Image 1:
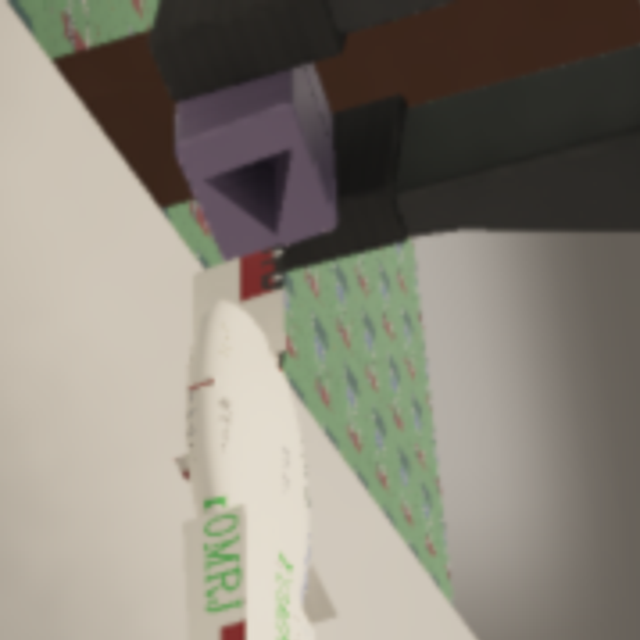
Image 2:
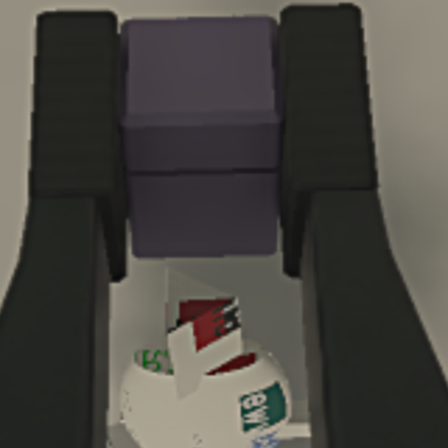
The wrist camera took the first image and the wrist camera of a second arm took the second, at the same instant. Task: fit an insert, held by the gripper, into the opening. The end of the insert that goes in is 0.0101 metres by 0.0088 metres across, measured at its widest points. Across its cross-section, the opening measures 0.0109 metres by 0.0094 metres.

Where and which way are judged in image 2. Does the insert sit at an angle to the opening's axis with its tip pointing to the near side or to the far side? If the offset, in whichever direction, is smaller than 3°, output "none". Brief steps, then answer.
Tip at [190, 299]
30 mm back along its center line: [206, 409]
If it were straight, that would be at [194, 413]
The difference has a component of 3.2 px to the far side
At about 6.41 px/mm, that's 3.2 / 6.41 = 0.5 mm
Its rear end leans asin(0.5 / 30) = 1° that way, so its tip points to the near side
So: none

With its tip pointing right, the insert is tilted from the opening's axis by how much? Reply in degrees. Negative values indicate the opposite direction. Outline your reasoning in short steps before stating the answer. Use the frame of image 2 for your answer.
Tip at [190, 299]
30 mm back along its center line: [206, 409]
If it were straight, that would be at [194, 413]
The difference has a component of 11.7 px right
At about 7.1 px/mm, that's 11.7 / 7.1 = 1.6 mm
Its rear end leans asin(1.6 / 30) = 3° that way, so its tip points left
So: -3

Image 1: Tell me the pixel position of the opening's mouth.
[257, 188]

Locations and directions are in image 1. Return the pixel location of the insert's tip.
[248, 279]

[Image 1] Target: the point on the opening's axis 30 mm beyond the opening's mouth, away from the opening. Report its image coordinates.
[259, 349]

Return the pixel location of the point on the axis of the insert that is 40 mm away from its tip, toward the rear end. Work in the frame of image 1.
[250, 550]

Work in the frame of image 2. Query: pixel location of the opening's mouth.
[203, 206]

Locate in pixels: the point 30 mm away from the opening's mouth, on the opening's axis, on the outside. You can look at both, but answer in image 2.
[206, 342]

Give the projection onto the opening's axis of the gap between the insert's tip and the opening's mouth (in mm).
20.1 mm

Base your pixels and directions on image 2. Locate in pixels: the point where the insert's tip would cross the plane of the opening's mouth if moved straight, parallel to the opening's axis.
[186, 203]

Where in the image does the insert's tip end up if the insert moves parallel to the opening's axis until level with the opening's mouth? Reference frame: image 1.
[247, 174]

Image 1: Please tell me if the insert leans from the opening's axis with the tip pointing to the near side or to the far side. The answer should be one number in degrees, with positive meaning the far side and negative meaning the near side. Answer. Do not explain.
-3

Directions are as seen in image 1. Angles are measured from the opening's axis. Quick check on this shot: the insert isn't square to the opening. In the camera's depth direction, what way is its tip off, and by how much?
Toward the camera, 3°
